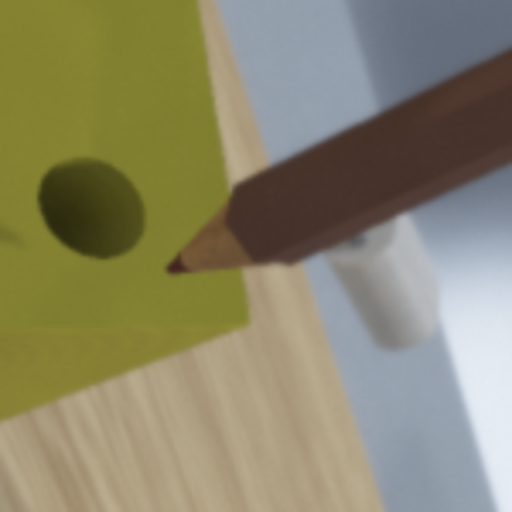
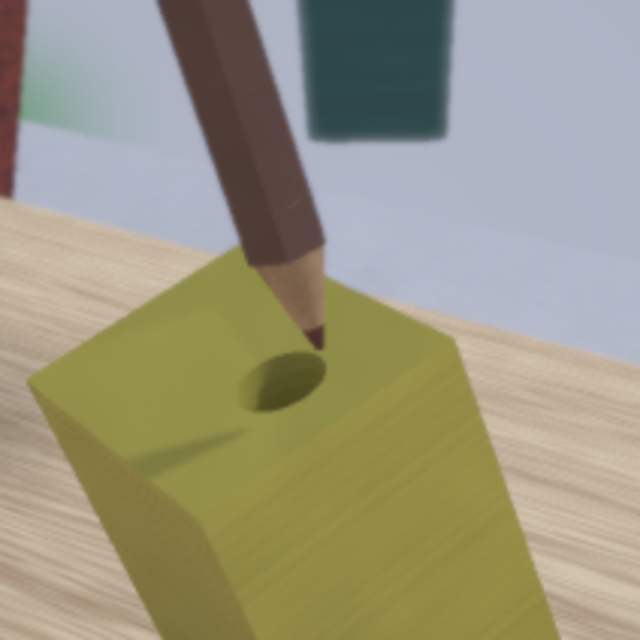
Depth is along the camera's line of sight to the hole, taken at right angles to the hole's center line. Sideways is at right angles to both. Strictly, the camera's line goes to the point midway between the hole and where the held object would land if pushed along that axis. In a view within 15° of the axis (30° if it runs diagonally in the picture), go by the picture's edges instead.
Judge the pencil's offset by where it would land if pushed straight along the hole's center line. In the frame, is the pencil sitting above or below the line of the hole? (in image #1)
Below
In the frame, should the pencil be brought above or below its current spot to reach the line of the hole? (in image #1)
Above
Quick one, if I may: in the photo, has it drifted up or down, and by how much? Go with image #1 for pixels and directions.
Down, 8 mm
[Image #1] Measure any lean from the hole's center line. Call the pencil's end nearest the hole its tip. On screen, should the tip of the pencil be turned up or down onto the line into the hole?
up
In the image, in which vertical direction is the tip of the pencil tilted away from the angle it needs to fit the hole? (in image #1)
Down
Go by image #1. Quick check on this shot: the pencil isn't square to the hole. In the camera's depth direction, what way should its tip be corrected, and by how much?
Away from the camera, 7°
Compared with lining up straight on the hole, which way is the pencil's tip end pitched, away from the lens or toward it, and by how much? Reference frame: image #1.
Toward the lens, 7°
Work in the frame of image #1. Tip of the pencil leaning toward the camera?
Yes
